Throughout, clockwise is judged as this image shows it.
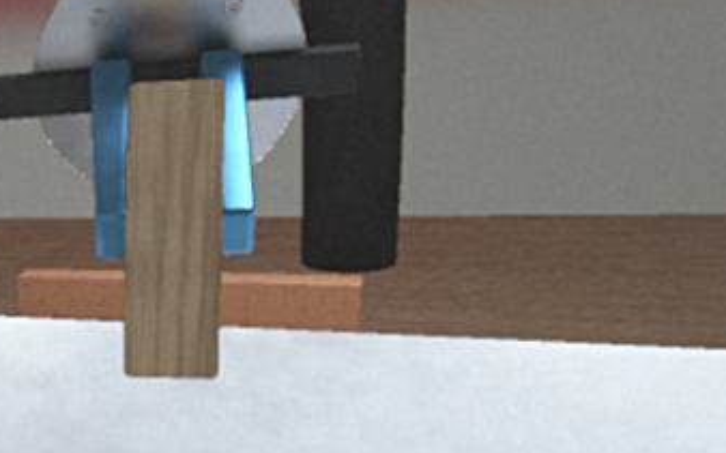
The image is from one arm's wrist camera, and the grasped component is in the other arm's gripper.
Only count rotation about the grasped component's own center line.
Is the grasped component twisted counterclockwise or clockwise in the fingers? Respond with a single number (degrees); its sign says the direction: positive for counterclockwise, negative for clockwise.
-2
